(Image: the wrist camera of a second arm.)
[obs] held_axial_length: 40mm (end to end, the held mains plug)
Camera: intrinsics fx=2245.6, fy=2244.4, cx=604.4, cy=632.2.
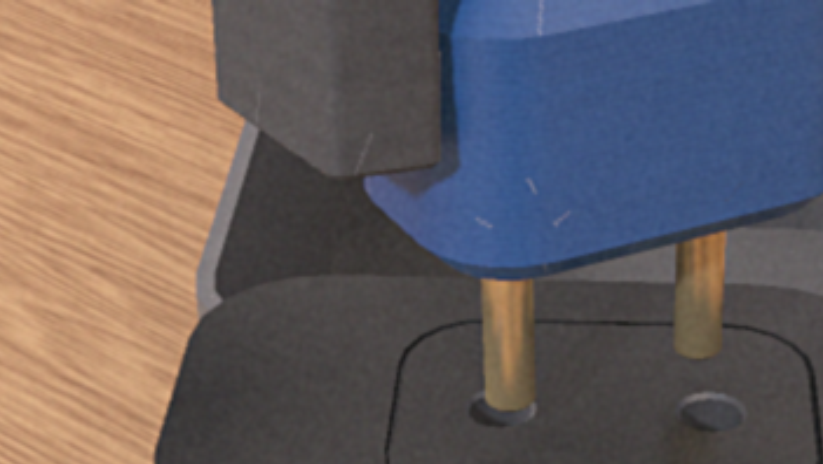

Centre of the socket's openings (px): [605, 409]
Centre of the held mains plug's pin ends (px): [606, 376]
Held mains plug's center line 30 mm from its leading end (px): [605, 53]
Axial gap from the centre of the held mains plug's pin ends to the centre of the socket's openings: 3.6 mm
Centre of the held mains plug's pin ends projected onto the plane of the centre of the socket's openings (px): [605, 410]
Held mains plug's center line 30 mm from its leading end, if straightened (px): [612, 59]
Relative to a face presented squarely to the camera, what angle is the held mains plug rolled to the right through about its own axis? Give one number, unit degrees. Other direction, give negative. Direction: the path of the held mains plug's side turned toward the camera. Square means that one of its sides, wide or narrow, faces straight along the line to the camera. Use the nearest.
29
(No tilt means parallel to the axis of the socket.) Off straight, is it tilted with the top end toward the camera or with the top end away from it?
Top away
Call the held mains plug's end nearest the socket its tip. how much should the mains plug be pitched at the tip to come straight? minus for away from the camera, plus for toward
-3°
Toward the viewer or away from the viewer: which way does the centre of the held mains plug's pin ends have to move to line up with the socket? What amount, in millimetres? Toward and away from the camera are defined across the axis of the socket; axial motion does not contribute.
Away, 0.1 mm
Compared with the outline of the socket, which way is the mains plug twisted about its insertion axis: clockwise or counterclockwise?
It's twisted counterclockwise.
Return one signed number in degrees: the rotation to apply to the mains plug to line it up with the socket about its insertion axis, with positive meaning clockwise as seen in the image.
30
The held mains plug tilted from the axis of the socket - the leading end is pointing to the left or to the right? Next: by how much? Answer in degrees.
Right, 1 degree
